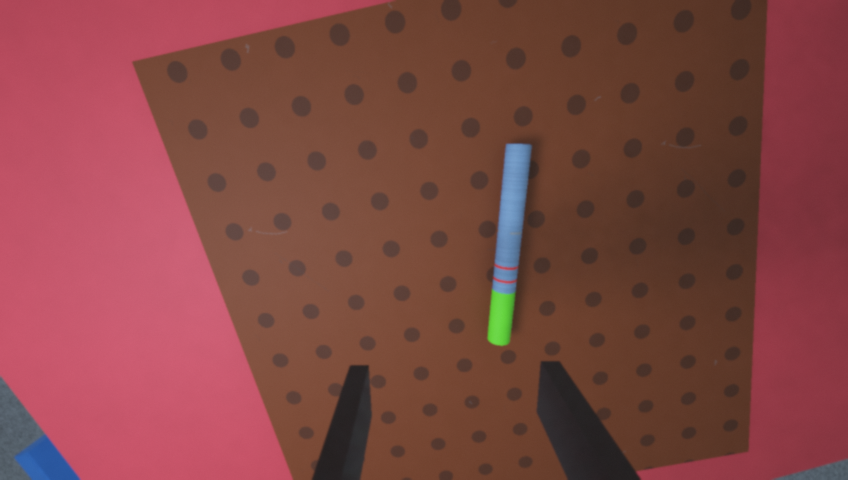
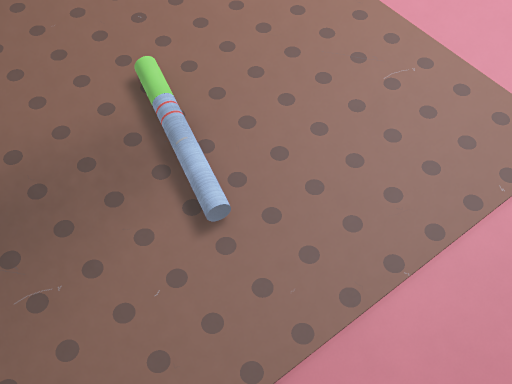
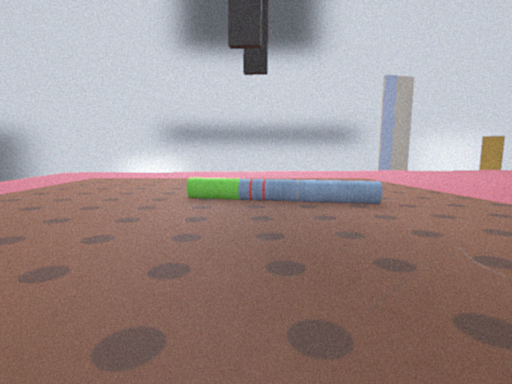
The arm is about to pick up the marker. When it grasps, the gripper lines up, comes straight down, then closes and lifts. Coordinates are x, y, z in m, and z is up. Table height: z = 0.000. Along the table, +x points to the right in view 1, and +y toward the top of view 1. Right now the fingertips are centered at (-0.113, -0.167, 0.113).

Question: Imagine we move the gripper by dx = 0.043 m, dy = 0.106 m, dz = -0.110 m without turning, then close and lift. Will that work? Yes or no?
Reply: Yes

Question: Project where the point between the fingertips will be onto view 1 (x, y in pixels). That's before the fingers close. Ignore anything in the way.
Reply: (505, 134)

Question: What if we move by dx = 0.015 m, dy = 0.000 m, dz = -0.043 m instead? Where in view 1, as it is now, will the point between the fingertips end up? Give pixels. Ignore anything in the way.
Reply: (473, 333)

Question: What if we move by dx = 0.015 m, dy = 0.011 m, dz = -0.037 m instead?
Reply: (477, 320)

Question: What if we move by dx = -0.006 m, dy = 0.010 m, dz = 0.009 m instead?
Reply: (442, 380)

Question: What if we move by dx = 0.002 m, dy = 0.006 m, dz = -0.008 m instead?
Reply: (457, 363)

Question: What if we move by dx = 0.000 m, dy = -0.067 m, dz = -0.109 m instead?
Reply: (437, 367)

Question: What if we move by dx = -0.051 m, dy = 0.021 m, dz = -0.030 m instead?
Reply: (342, 308)

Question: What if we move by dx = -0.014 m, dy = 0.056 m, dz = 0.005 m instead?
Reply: (419, 261)

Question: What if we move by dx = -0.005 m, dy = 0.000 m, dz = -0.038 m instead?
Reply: (437, 338)
